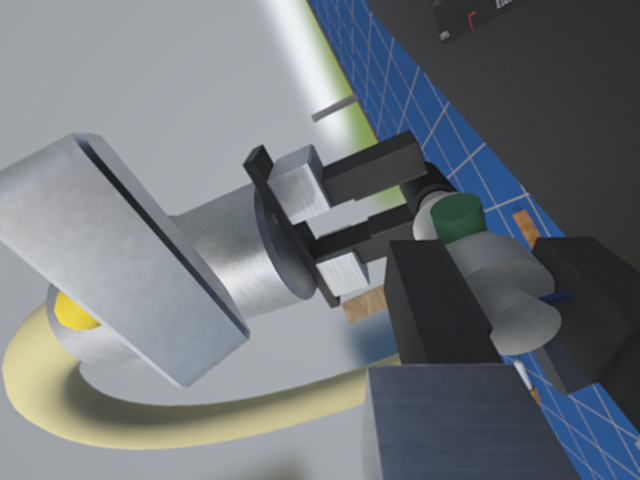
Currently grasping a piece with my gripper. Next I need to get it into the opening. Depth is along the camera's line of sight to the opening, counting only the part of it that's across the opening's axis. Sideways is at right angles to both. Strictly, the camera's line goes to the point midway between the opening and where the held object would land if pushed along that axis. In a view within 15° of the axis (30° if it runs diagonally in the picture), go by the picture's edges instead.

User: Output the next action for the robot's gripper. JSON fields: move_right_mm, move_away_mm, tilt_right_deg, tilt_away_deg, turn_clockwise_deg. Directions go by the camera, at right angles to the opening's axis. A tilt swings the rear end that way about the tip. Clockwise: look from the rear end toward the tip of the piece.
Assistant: {"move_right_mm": 0.0, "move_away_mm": 0.0, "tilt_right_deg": 0, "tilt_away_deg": 0, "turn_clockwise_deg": 0}
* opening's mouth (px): [436, 206]
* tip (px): [436, 206]
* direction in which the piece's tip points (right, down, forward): [0.00, -0.54, 0.84]
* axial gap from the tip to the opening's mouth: 0.1 mm
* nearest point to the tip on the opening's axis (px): [436, 206]
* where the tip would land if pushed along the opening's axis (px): [436, 206]
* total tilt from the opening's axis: 0°
